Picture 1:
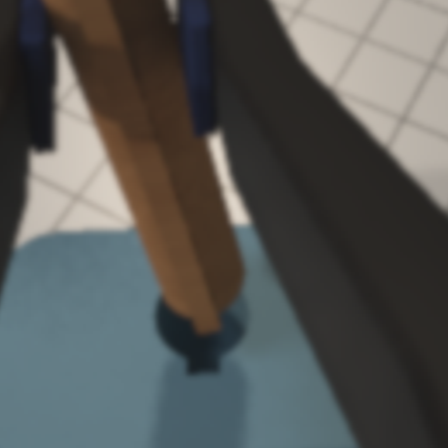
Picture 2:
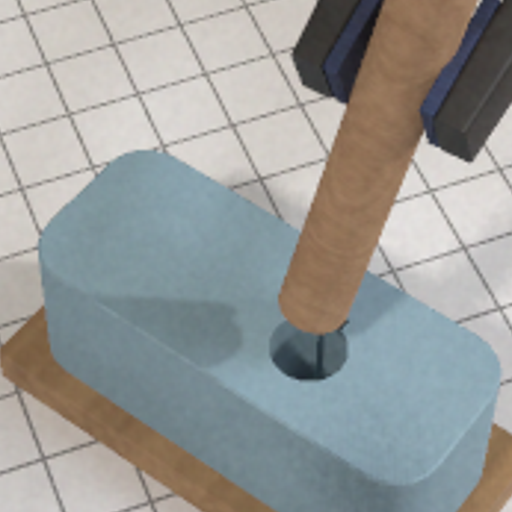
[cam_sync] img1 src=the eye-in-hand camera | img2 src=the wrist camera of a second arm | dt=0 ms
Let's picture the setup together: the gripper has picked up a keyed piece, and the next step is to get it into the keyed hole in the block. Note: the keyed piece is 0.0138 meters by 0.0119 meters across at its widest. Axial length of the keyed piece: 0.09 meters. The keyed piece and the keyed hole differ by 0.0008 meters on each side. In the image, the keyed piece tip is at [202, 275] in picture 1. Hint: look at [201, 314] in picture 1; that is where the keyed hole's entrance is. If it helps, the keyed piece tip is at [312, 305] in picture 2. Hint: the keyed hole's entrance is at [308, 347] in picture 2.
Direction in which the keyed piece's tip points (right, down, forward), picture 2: [-0.15, 0.63, 0.76]
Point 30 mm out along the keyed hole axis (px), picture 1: [197, 186]
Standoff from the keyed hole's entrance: 11.5 mm
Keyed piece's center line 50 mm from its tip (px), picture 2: [387, 112]
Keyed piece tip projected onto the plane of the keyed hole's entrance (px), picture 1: [203, 321]
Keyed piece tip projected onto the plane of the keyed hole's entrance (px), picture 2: [310, 343]

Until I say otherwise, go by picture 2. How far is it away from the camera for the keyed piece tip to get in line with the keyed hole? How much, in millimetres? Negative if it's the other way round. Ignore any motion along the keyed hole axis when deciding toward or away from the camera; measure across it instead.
-1.0

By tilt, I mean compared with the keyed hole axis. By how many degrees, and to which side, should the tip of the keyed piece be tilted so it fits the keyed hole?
10° to the right

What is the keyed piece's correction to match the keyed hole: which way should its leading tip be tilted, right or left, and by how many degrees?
Right, 10 degrees
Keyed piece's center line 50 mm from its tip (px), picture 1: [132, 72]

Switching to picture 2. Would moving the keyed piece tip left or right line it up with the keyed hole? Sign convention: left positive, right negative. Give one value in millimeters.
0.3

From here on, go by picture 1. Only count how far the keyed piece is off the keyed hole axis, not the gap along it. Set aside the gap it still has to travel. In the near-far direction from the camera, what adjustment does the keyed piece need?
Move it farther from the camera.

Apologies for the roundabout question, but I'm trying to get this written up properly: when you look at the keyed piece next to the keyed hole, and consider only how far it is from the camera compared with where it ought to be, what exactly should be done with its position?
Move it farther from the camera
